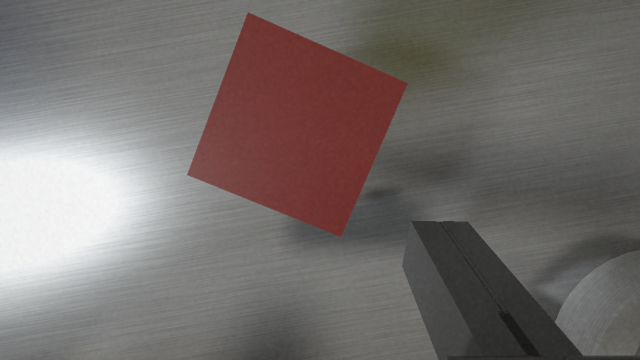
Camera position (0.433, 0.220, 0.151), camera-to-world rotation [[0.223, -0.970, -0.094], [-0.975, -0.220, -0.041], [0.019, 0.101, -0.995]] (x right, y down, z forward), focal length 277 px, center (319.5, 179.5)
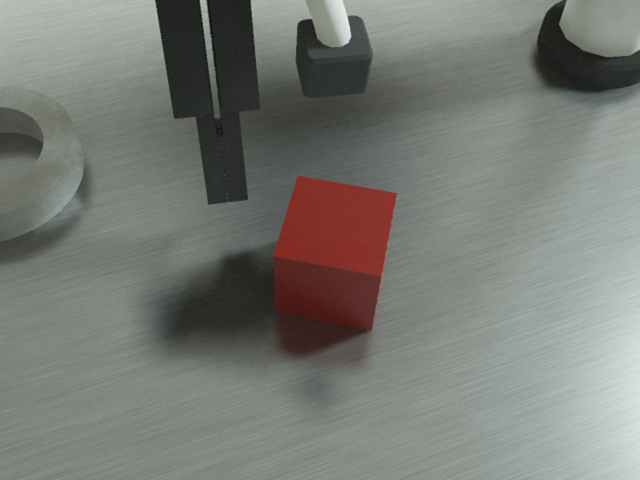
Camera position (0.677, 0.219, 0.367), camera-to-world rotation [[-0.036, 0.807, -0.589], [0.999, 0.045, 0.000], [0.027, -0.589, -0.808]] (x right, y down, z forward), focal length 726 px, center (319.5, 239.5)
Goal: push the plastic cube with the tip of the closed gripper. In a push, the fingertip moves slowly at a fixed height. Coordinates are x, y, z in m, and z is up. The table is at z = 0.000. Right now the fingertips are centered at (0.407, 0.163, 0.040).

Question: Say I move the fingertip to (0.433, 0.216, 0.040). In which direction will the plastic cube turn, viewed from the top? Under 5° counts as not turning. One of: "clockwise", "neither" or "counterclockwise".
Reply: neither

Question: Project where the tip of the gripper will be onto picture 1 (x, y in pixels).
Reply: (323, 154)

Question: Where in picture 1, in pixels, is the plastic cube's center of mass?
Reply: (300, 134)

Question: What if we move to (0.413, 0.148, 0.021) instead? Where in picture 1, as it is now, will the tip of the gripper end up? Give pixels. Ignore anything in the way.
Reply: (449, 226)

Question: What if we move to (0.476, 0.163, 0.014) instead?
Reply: (448, 90)

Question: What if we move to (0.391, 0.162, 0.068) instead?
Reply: (461, 319)
